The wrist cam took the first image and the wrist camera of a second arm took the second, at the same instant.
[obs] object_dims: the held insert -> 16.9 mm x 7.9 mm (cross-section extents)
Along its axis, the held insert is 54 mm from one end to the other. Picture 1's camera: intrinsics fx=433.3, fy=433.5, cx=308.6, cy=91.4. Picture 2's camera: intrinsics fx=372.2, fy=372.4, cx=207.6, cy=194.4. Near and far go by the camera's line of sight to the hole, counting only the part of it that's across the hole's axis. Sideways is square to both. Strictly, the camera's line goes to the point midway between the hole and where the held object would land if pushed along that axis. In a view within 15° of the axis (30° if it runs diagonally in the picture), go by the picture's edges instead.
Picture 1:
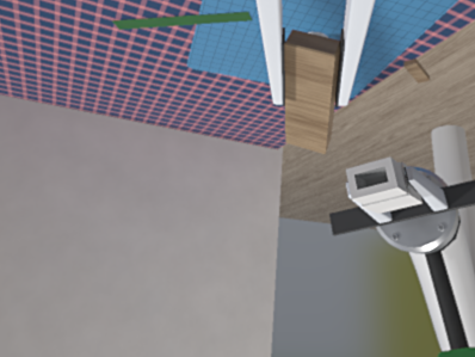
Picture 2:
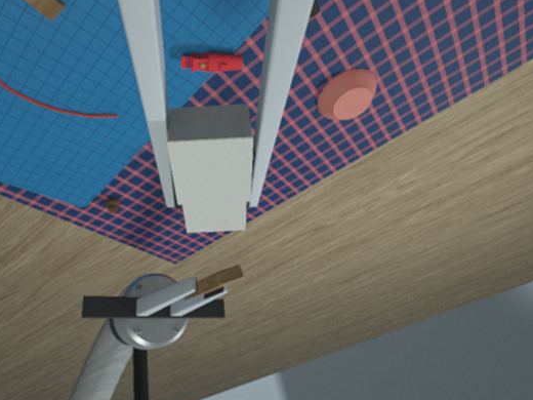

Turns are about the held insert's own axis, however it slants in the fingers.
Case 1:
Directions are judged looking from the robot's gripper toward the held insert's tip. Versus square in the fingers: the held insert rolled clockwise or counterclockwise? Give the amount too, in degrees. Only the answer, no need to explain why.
18 degrees clockwise
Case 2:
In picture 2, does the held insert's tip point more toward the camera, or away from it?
Toward
